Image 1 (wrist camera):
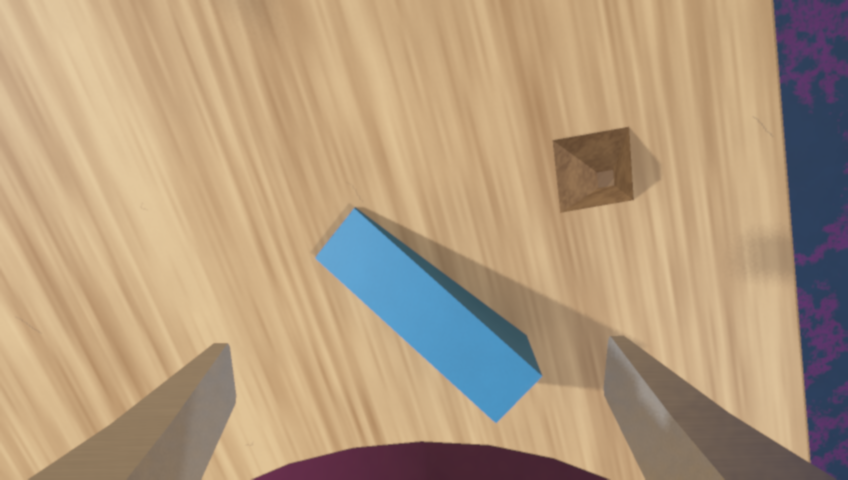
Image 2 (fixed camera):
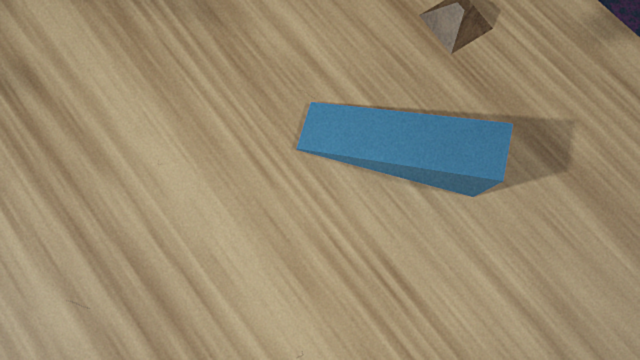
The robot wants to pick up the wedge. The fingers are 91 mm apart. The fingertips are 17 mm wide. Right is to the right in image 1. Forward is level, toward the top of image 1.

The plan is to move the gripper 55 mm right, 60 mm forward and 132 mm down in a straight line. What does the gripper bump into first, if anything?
The table
